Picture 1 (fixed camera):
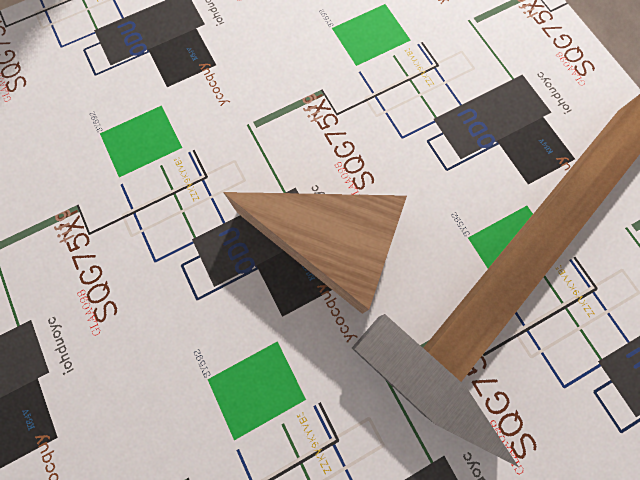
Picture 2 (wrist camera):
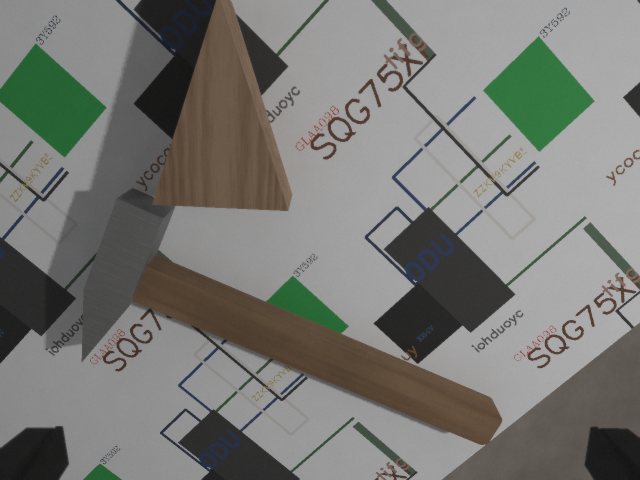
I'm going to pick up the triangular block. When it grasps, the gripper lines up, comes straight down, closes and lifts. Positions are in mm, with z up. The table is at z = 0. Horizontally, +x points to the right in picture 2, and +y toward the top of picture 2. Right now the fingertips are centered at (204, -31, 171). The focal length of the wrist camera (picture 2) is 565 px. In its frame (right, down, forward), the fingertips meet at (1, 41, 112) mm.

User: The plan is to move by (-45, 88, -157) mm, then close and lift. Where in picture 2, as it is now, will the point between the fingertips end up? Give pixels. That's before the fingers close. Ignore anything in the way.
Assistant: (216, 24)

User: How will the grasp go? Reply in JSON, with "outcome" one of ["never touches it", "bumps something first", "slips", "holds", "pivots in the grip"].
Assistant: {"outcome": "holds"}

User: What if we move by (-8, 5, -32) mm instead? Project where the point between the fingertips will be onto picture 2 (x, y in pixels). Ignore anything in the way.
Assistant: (294, 343)

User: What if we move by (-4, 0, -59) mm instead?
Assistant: (311, 317)
